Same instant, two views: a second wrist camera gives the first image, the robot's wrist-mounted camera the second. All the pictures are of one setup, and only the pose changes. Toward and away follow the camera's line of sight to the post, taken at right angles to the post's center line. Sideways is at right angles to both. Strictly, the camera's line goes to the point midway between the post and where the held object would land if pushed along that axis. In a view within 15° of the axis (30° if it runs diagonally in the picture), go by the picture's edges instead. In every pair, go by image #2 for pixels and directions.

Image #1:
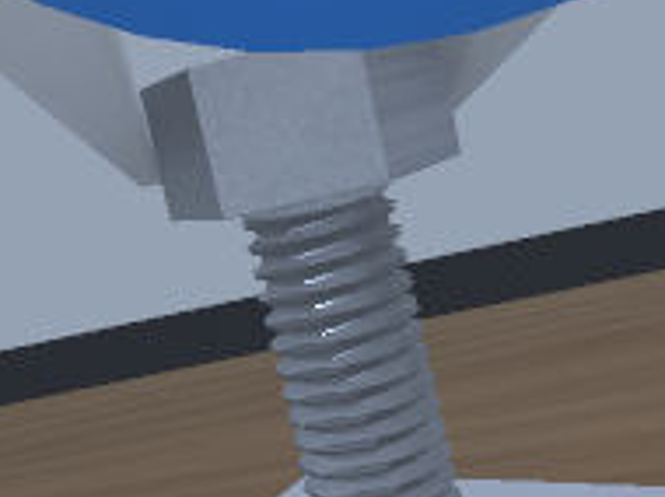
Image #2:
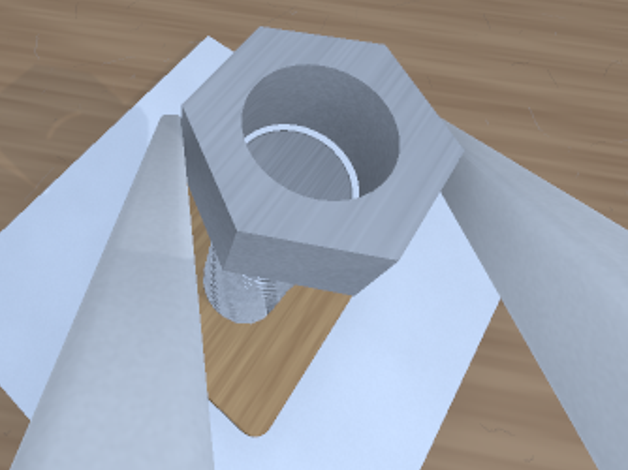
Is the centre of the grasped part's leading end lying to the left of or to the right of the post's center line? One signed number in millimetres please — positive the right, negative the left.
0
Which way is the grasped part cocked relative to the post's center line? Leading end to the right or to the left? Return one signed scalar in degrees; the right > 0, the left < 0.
0
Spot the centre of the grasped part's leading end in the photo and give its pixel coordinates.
(292, 180)
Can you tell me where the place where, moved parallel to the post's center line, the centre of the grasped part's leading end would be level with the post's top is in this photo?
(292, 181)

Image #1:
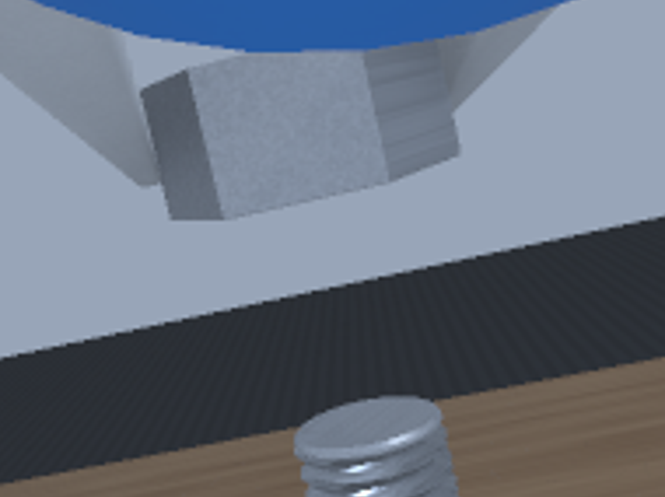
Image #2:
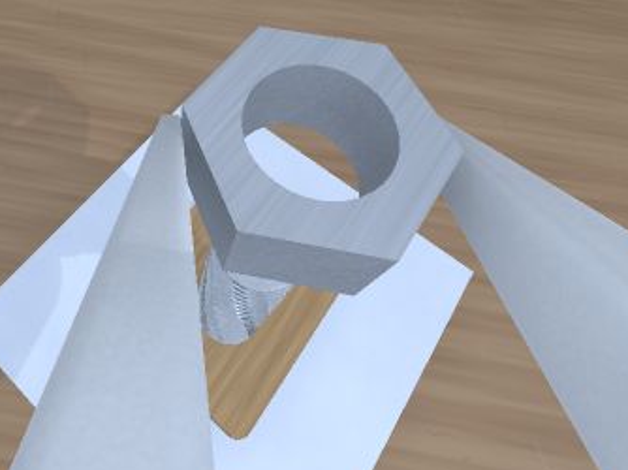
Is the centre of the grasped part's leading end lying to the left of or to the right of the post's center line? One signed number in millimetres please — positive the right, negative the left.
0
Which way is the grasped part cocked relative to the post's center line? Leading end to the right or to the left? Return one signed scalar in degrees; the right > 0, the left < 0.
0
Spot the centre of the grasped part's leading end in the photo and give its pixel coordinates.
(292, 180)
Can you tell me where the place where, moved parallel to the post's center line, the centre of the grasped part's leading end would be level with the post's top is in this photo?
(261, 242)

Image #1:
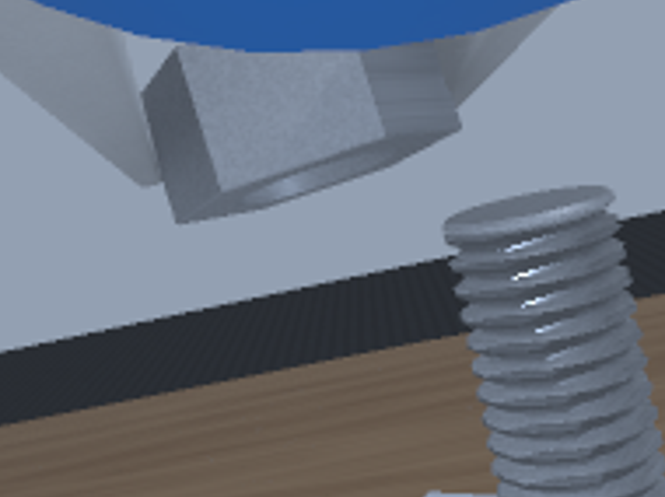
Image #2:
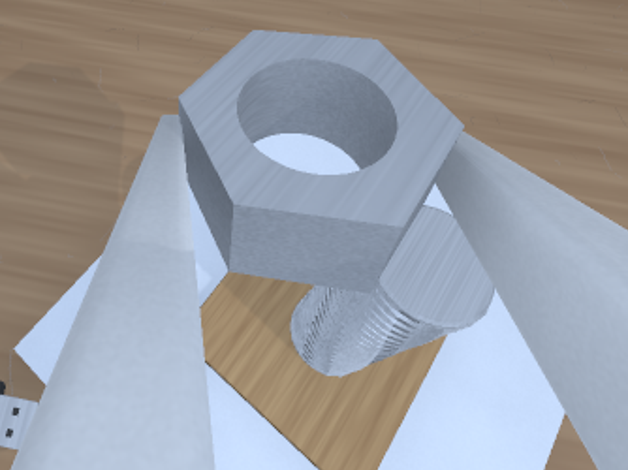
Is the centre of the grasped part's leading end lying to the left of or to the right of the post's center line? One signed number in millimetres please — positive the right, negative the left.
-26
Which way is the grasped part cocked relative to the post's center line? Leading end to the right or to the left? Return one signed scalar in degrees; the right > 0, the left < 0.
4
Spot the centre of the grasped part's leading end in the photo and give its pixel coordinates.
(299, 184)
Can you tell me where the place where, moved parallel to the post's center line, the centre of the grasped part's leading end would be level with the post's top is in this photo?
(288, 203)

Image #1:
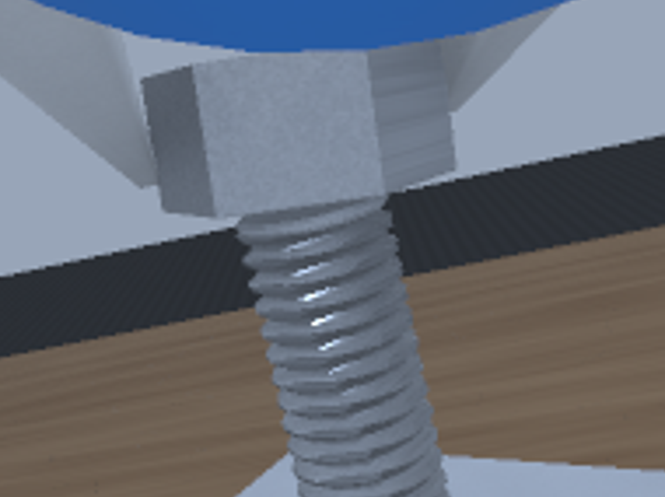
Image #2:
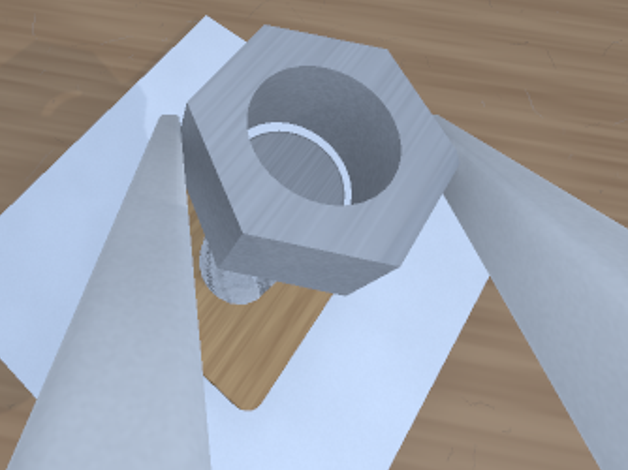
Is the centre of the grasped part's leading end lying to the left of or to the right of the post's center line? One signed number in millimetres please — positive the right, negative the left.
0
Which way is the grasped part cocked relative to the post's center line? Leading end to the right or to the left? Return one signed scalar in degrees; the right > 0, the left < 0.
-2
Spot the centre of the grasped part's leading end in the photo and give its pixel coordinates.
(287, 179)
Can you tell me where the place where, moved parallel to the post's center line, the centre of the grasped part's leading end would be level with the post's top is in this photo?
(285, 183)

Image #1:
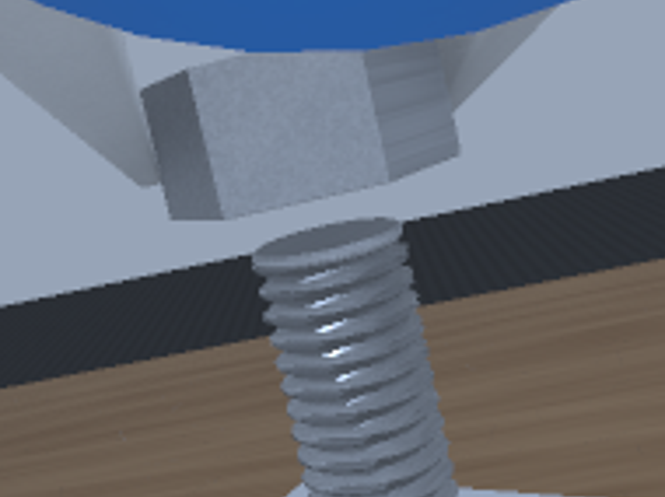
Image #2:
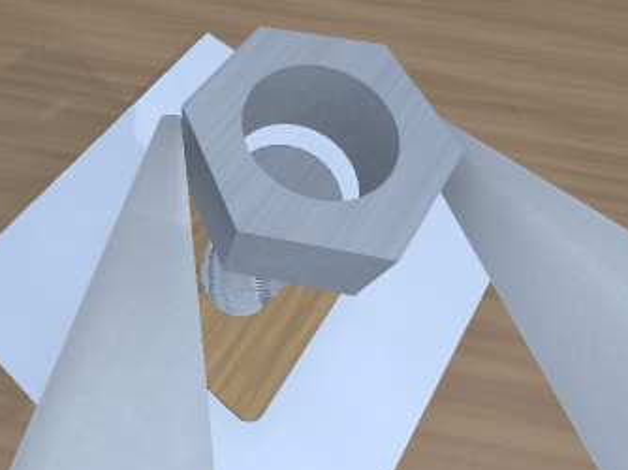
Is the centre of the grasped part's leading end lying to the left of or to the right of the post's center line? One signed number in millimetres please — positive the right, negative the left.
0
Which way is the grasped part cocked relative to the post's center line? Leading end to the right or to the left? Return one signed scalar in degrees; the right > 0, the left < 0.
2
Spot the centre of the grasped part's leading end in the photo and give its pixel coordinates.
(292, 180)
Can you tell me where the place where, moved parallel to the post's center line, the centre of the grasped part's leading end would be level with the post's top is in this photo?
(284, 194)
